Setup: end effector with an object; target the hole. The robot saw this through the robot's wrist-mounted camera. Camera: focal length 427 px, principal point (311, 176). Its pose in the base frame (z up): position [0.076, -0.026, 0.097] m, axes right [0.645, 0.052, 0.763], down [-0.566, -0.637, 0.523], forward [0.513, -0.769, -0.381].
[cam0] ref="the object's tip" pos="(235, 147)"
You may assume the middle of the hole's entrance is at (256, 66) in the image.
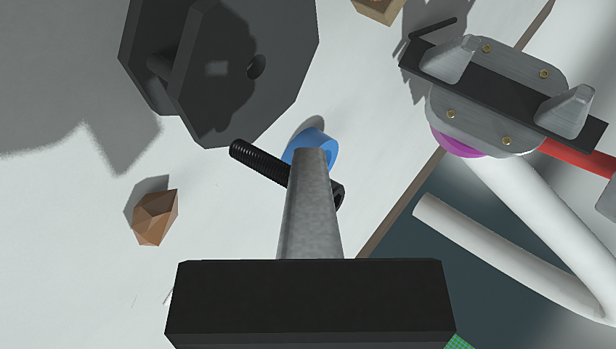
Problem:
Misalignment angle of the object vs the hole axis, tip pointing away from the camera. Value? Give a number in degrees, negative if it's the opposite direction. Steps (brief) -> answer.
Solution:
If it were straight, the object would be seen about 57° from end-on
It's seen about 53° from end-on
Its tail end leans 57 - 53 = 4° closer to the camera, so its tip points farther from the camera
Answer: 4
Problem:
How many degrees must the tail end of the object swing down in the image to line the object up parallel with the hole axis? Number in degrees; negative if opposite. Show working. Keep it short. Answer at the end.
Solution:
Tip at (235, 147)
30 mm back along its center line: (322, 195)
If it were straight, that would be at (319, 207)
The difference has a component of 12.2 px up in the image
At about 4.01 px/mm, that's 12.2 / 4.01 = 3.0 mm
Its tail end leans asin(3.0 / 30) = 6° that way, so its tip points down in the image
Answer: 6
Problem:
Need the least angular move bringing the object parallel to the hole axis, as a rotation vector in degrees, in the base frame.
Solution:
[7, -2, 0]
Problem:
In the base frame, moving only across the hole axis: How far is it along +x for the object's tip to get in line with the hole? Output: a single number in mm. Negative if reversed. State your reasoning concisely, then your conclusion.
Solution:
Move down in the image ≈ -21.8 mm, along [-0.80, -0.60, 0.00]
Move farther from the camera ≈ -2.3 mm, along [0.60, -0.80, 0.00]
x: -21.8 × -0.8 + -2.3 × 0.6 = 16.1 mm
Answer: 16.1
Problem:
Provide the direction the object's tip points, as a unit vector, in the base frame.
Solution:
[-0.04, -0.12, -0.99]
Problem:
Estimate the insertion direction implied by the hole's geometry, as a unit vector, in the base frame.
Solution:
[0.00, 0.00, -1.00]
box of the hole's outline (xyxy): [246, 54, 266, 79]
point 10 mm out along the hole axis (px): (283, 82)
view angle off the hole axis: 54°
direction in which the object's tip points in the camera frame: [-0.79, -0.42, 0.45]
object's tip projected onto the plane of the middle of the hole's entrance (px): (218, 135)
